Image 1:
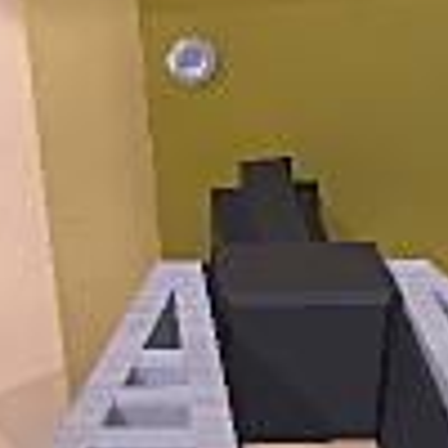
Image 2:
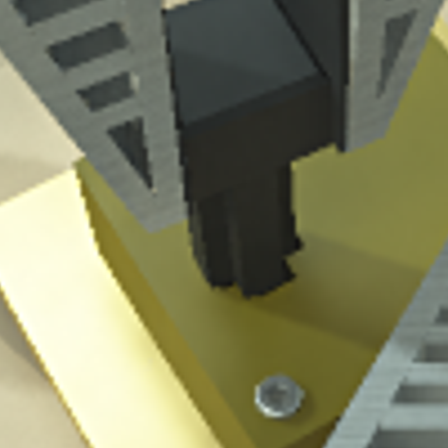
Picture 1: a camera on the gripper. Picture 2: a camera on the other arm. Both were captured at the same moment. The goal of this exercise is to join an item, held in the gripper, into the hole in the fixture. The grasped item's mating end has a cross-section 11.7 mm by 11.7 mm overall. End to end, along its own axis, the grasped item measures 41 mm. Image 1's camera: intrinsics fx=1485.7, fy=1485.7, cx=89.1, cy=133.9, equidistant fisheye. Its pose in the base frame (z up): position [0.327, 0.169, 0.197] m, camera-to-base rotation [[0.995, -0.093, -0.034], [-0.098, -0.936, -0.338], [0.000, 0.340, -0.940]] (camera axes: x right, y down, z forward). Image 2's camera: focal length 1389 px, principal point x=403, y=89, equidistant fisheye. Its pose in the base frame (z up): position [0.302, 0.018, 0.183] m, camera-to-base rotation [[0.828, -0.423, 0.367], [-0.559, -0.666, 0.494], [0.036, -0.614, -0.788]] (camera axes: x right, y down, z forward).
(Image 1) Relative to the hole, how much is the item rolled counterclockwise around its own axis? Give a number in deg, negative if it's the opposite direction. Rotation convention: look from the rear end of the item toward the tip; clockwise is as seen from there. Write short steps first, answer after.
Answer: Across its tip, its midline runs from x=210, y=207 to x=308, y=207
Matched to the hole, that would run from x=210, y=212 to x=308, y=202
So it's rolled about 6° clockwise
Final answer: -6

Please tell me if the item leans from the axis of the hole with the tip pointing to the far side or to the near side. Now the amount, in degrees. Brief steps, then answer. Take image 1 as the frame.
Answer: Tip at x=259, y=207
30 mm back along its center line: x=290, y=322
If it were straight, that would be at x=290, y=322
The difference has a component of 0.0 px to the far side
At about 8.77 px/mm, that's 0.0 / 8.77 = 0.0 mm
Its rear end leans asin(0.0 / 30) = 0° that way
Final answer: 0°
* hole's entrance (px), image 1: x=269, y=206
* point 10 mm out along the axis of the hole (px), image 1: x=279, y=240
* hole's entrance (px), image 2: x=253, y=252
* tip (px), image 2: x=245, y=256
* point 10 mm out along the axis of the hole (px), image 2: x=249, y=209
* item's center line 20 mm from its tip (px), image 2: x=234, y=164
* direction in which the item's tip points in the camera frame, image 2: [-0.04, 0.61, 0.79]
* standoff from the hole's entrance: 0.2 mm
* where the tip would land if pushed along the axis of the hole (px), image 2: x=245, y=257
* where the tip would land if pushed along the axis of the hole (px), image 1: x=259, y=206

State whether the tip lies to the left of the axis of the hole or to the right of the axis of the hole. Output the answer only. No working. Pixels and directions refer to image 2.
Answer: left

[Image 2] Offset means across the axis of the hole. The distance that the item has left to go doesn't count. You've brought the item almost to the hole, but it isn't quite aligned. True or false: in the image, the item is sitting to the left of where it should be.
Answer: True
